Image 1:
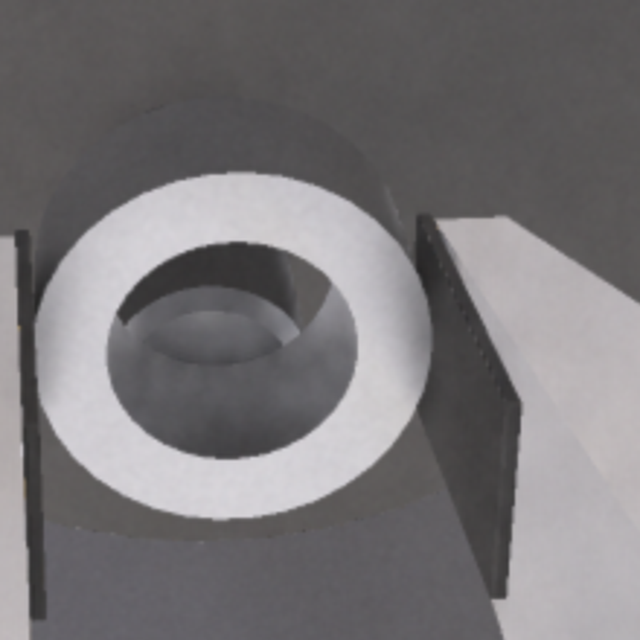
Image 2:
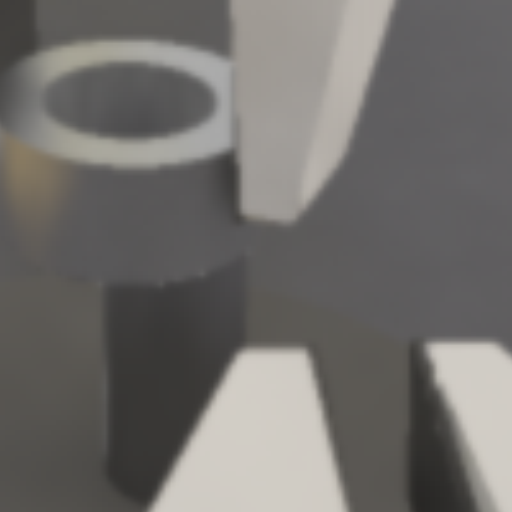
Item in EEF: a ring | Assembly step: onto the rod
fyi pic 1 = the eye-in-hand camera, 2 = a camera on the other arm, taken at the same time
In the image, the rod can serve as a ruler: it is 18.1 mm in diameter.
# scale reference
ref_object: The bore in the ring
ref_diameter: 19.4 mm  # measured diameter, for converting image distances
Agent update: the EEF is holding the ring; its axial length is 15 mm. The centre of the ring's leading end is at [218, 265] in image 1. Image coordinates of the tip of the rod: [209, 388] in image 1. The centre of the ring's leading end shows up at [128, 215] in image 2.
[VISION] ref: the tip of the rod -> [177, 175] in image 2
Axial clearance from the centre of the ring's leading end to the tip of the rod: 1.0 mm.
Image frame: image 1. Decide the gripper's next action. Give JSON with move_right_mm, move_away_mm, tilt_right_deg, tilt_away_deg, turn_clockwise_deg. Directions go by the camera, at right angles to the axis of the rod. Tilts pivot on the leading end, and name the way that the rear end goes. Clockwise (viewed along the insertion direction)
{"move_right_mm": -2.1, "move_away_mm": 12.1, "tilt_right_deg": 0, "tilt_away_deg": -2, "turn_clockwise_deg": 0}
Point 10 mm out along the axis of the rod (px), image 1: [217, 448]
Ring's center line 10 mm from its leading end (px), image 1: [227, 324]
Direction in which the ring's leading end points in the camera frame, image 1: [-0.01, -0.45, 0.89]
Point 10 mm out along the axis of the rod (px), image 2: [178, 100]
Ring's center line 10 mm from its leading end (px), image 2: [129, 136]
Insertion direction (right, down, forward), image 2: [-0.03, 0.81, 0.58]
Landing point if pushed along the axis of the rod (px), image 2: [128, 223]
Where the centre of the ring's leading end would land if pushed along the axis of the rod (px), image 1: [217, 260]
